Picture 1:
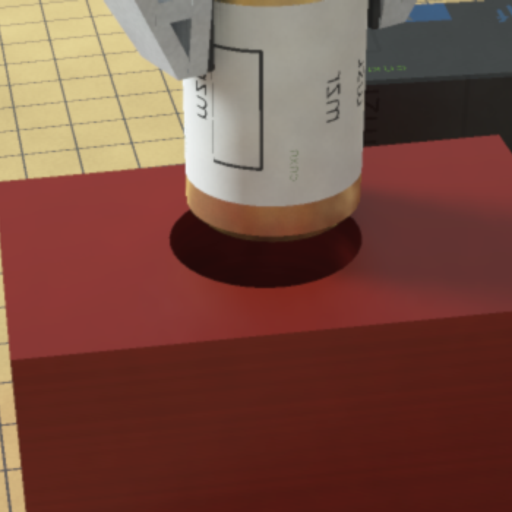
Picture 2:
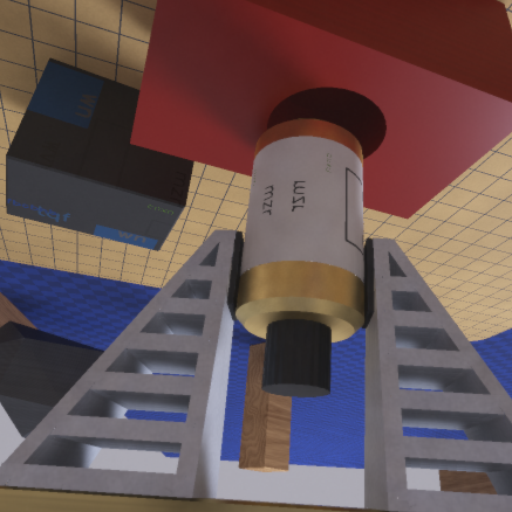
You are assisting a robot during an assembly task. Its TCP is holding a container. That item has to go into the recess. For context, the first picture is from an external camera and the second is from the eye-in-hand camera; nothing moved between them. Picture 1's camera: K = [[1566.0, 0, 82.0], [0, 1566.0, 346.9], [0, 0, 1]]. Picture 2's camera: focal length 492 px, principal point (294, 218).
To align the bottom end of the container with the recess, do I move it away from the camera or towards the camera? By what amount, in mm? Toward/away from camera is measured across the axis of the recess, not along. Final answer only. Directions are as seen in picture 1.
5.7 mm towards
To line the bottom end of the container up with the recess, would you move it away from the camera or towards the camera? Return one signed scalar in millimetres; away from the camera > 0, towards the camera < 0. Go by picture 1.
-5.7
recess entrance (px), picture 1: (265, 236)
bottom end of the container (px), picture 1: (273, 207)
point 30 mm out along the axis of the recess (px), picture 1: (266, 51)
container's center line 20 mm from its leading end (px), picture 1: (273, 84)
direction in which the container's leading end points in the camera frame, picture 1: [0.06, 0.84, 0.53]
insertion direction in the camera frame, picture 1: [0.06, 0.82, 0.56]
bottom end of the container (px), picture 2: (308, 148)
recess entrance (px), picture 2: (326, 131)
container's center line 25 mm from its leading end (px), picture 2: (304, 237)
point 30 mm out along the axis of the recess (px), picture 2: (324, 239)
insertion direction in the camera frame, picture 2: [0.04, -0.85, 0.53]
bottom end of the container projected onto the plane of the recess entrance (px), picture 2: (309, 142)
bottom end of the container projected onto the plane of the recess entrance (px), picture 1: (272, 218)
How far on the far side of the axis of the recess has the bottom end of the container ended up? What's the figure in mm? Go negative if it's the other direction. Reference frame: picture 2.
4.0
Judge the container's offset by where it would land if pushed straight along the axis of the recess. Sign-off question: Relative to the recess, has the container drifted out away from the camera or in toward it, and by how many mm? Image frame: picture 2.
Out away from the camera, 4.0 mm
